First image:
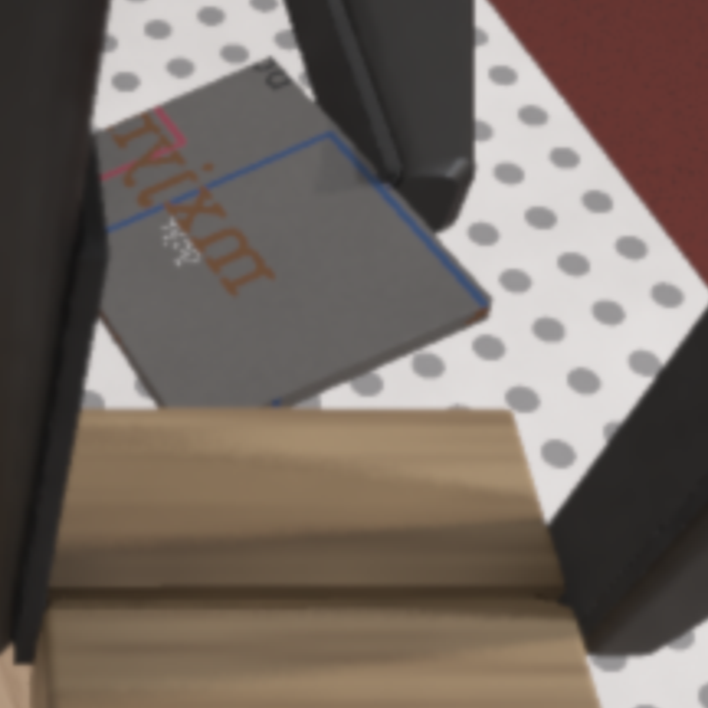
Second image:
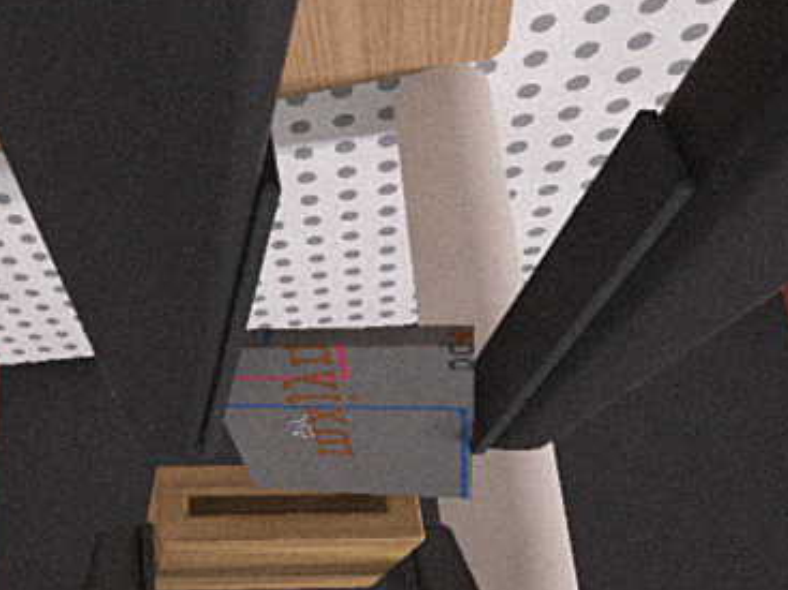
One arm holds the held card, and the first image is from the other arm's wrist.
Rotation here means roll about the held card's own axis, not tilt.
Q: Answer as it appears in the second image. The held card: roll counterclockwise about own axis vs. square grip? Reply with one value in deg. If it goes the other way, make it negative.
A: -13
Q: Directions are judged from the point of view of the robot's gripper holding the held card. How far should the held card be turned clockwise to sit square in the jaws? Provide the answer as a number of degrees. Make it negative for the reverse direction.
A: -13
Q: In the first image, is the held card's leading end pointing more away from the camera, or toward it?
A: Toward
